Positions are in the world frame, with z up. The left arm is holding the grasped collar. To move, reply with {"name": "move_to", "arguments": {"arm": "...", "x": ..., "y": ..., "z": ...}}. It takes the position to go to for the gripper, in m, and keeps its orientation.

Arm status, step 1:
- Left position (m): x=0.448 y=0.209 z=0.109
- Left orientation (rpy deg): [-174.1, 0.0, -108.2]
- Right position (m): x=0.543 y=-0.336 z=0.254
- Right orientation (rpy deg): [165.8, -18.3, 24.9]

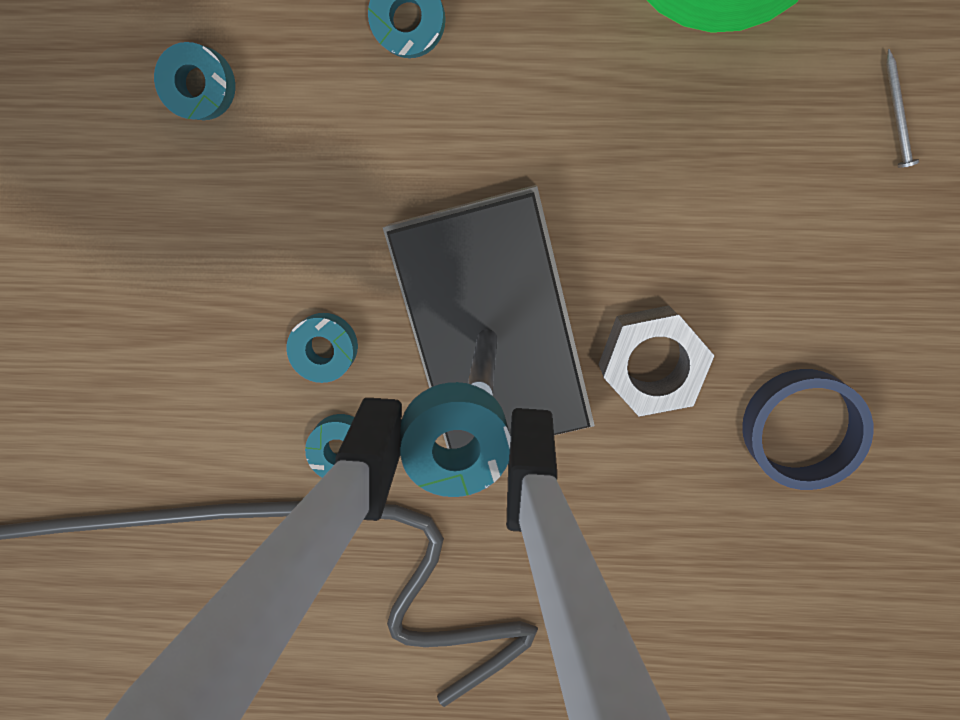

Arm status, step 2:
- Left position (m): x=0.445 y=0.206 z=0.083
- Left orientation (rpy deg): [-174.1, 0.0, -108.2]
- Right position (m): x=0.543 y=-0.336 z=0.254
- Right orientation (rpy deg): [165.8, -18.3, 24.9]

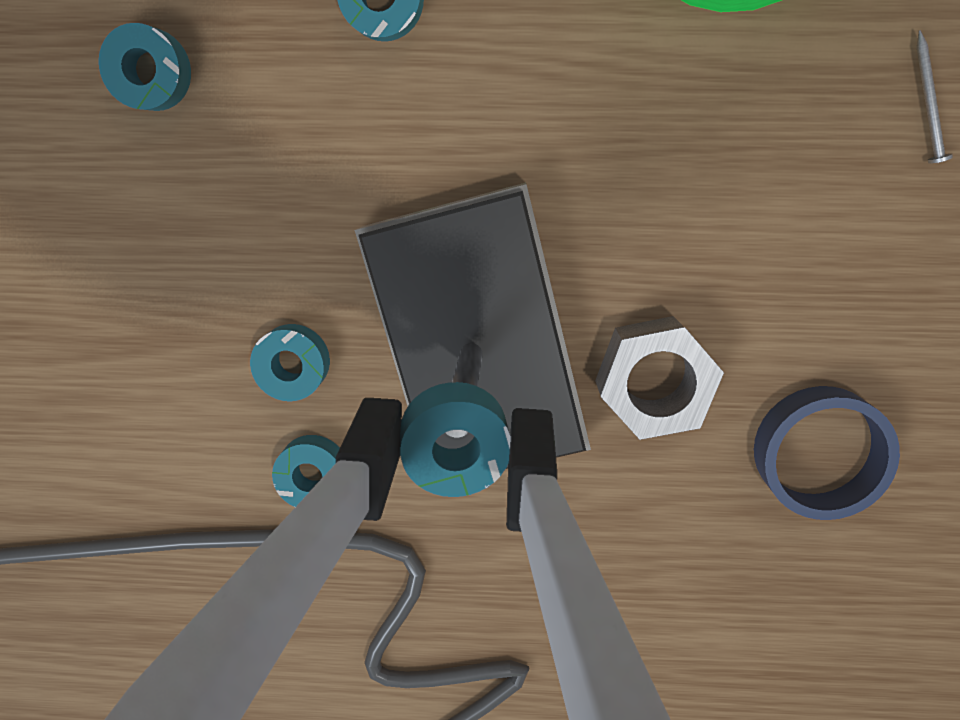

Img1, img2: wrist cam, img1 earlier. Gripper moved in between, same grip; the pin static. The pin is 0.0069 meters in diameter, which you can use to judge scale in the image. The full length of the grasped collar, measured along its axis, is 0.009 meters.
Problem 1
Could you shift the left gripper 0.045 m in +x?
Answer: {"name": "move_to", "arguments": {"arm": "left", "x": 0.490, "y": 0.206, "z": 0.083}}

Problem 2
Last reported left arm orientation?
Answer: [-174.1, 0.0, -108.2]
